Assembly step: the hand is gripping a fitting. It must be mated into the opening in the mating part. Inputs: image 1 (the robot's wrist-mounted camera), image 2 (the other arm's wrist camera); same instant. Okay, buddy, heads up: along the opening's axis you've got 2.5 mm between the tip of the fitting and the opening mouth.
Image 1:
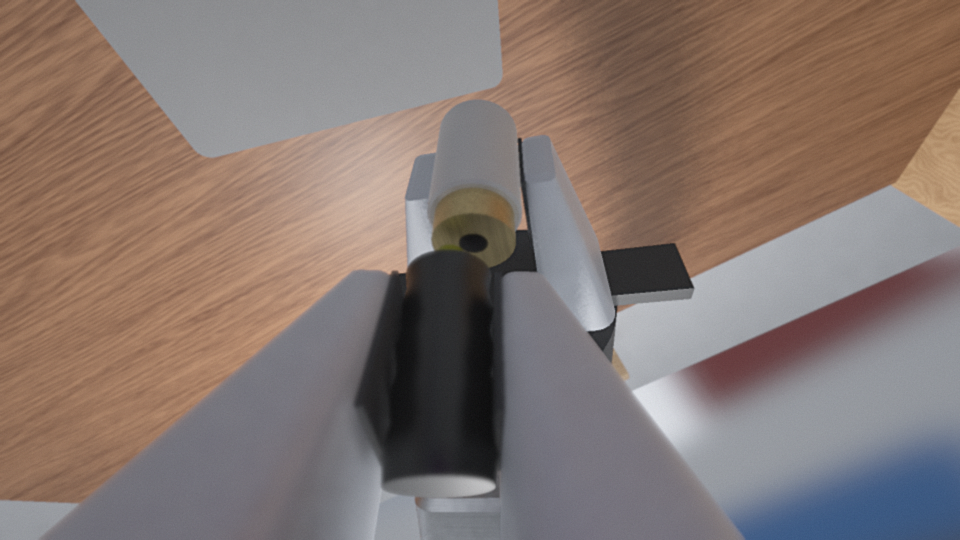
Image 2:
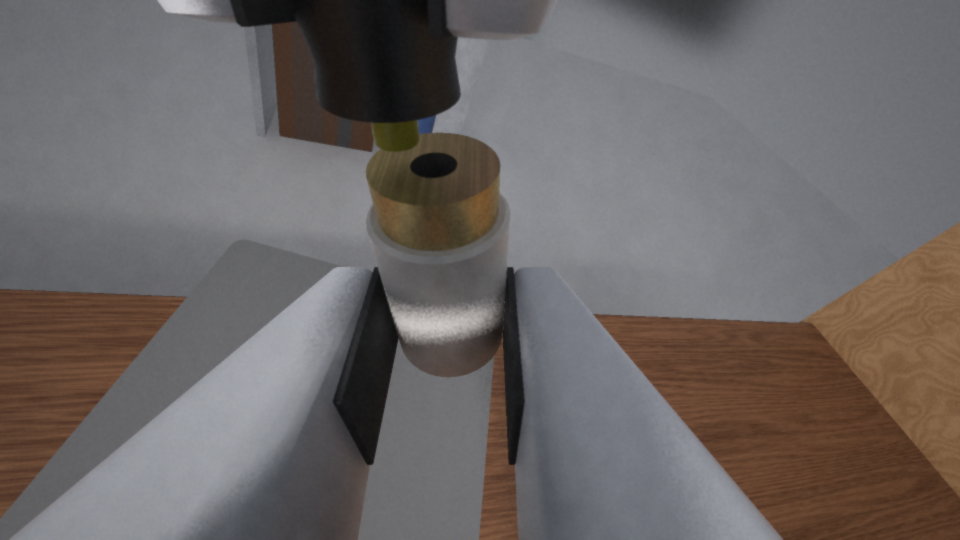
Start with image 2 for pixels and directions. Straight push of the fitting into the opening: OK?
No. Tilt the fitting's back end 3° to the left, pivoting on its tip. Shift the fitting 3.7 mm to the right and 1.7 mm nearer to the camera. Then push it straight in.
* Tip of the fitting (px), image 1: [450, 253]
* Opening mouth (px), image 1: [473, 243]
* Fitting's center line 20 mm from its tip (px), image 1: [445, 356]
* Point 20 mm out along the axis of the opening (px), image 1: [468, 343]
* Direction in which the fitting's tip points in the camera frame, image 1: [-0.02, -0.77, 0.64]
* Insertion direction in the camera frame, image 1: [0.02, -0.79, 0.62]
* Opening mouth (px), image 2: [433, 164]
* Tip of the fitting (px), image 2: [397, 141]
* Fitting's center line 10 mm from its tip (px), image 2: [384, 42]
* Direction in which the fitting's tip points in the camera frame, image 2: [-0.04, 0.71, 0.71]
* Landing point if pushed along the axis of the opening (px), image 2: [400, 160]
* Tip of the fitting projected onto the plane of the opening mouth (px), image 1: [451, 242]

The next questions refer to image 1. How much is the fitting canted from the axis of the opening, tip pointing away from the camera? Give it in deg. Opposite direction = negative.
2

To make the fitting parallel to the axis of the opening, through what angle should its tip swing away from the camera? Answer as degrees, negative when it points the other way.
-2
